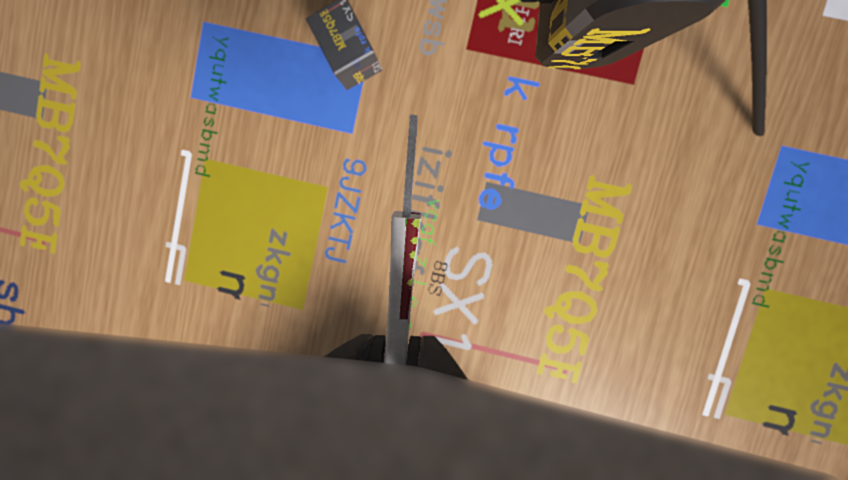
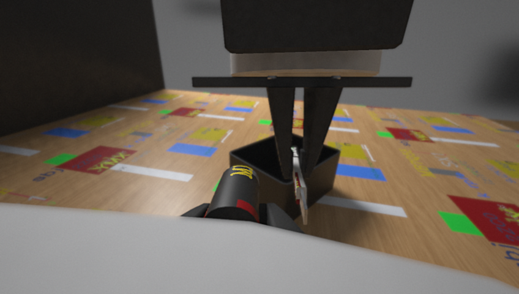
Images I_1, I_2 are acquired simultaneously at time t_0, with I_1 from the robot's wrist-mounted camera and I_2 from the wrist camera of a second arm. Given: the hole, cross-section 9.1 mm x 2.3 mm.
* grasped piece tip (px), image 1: (414, 118)
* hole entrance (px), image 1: (608, 50)
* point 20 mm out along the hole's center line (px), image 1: (590, 187)
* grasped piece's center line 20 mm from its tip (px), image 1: (405, 227)
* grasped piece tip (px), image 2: (305, 217)
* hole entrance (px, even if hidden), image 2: (236, 210)
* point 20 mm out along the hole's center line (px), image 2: (241, 187)
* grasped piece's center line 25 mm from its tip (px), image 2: (299, 188)
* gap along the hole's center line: 8.9 mm
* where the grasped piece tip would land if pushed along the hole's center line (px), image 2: (310, 230)
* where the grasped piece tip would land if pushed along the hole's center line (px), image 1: (414, 64)
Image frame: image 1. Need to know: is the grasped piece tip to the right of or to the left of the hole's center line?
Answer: left
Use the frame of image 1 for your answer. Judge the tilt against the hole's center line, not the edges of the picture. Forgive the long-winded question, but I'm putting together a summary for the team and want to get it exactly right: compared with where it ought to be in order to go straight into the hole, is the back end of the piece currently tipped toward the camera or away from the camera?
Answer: Toward
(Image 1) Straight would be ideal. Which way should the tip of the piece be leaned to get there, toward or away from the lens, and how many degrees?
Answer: Toward the lens, 4°
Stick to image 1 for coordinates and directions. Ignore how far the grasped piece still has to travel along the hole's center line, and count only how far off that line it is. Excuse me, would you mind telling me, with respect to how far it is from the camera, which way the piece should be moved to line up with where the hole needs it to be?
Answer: Nearer the camera
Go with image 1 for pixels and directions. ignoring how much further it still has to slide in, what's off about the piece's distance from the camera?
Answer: it's too far
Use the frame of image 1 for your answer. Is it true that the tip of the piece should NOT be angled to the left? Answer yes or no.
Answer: no
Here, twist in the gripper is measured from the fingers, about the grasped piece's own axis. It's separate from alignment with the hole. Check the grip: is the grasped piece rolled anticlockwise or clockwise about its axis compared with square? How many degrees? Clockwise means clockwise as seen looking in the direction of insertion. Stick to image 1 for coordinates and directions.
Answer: 3° clockwise
